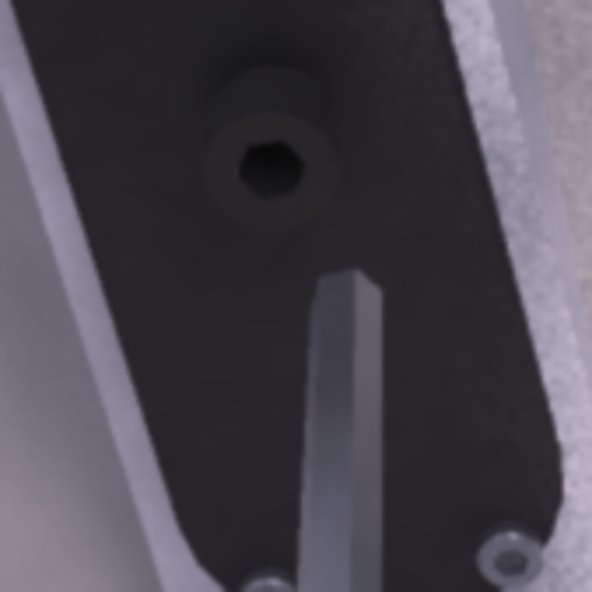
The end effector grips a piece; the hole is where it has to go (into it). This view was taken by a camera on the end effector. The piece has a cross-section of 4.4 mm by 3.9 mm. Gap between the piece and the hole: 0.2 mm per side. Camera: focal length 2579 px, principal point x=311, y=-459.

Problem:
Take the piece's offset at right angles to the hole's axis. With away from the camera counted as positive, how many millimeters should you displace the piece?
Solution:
3.8 mm

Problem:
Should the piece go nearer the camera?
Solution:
No

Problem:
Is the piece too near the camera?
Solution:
Yes

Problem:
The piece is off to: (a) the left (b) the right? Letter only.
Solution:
b

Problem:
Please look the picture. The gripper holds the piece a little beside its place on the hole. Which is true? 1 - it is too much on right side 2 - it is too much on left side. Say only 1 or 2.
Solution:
1

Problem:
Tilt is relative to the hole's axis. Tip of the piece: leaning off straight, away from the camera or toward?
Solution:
Away
